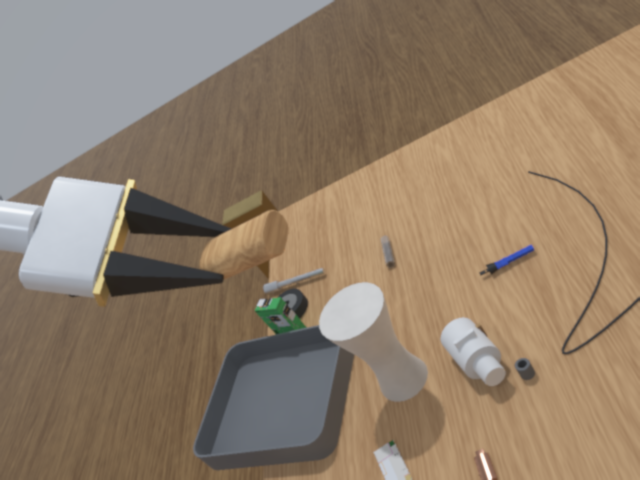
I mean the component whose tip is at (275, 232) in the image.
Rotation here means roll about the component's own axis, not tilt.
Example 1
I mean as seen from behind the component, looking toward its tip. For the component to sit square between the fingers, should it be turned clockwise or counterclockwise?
Clockwise
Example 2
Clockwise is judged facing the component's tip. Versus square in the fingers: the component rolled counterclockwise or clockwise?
Clockwise
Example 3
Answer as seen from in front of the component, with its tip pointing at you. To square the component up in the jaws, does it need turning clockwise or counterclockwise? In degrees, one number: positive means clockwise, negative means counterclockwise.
-4
